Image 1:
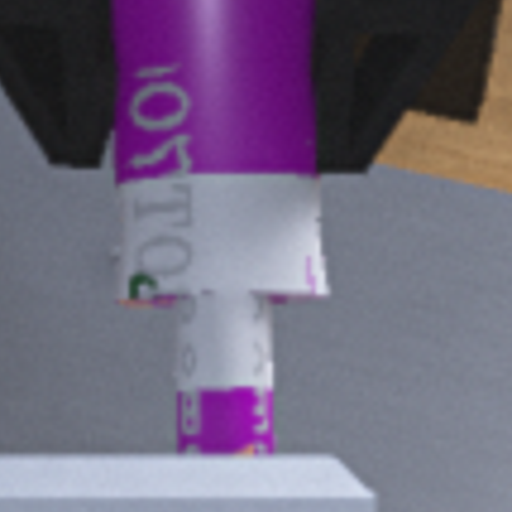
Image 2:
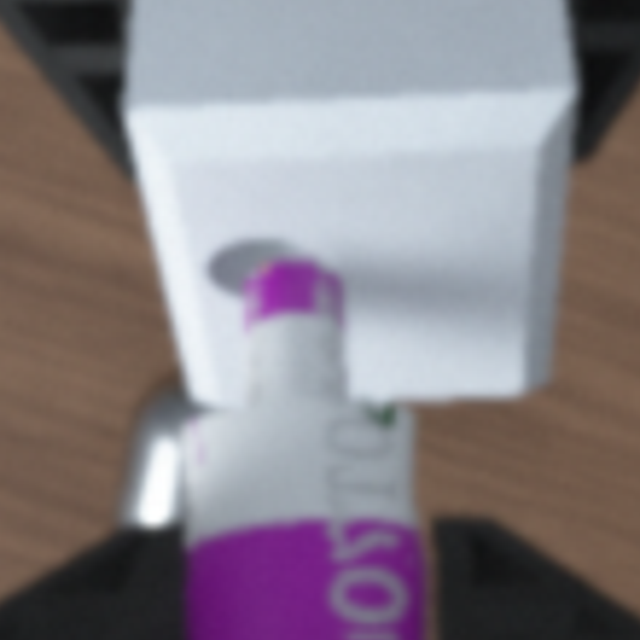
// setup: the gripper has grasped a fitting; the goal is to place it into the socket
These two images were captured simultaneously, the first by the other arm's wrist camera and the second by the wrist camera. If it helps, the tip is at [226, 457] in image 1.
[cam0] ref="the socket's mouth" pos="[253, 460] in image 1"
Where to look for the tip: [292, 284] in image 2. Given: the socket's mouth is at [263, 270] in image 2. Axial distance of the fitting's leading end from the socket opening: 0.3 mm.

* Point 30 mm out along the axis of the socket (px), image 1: [253, 41]
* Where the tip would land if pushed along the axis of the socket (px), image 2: [292, 281]
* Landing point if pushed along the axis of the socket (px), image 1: [226, 460]
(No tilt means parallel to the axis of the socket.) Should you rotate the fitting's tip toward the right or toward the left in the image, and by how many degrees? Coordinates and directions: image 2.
Toward the right, 1.9°
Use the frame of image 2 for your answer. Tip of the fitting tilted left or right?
Left
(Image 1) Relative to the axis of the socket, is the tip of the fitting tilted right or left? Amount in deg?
Right, 1.9°
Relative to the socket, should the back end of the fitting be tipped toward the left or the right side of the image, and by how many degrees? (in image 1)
Toward the right side, 1.9 degrees
